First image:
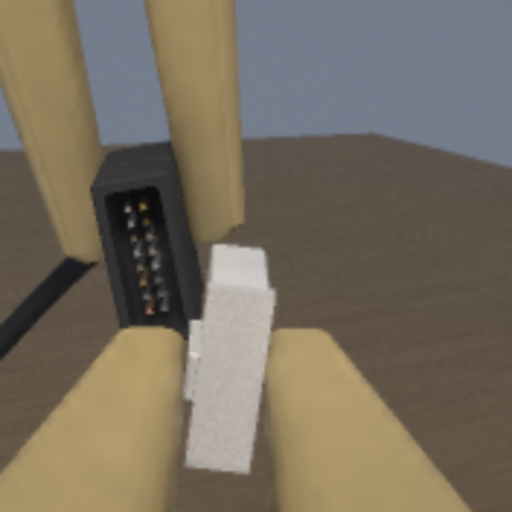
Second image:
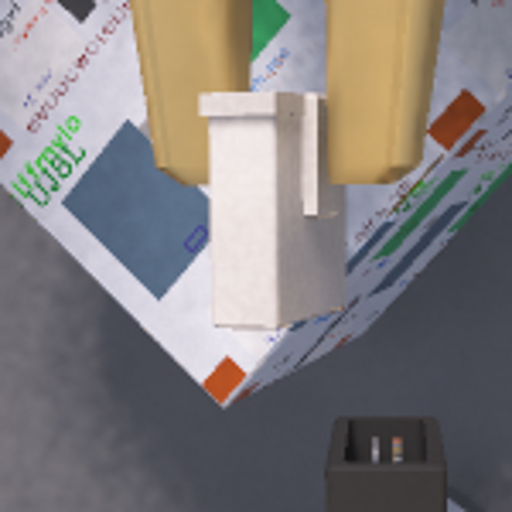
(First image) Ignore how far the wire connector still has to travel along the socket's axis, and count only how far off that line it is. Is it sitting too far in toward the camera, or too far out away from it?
Too far out away from it

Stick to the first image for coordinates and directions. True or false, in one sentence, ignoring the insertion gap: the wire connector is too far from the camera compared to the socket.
True, it is too far from the camera.

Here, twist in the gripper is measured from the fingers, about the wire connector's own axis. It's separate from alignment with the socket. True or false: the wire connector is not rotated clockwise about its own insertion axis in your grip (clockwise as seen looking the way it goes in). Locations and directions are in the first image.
False

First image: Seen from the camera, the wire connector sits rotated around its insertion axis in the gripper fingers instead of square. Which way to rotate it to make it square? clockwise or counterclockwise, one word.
counterclockwise

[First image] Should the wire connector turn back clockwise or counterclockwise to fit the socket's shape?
counterclockwise

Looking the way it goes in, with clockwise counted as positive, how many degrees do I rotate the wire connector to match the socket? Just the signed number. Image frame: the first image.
-18

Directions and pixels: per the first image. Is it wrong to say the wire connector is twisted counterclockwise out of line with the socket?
Yes

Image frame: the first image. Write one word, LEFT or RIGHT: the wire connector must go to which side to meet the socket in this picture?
LEFT

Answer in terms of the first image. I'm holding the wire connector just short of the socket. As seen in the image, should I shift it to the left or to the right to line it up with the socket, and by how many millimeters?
To the left, 11 mm

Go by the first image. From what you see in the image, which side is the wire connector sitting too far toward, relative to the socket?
The right
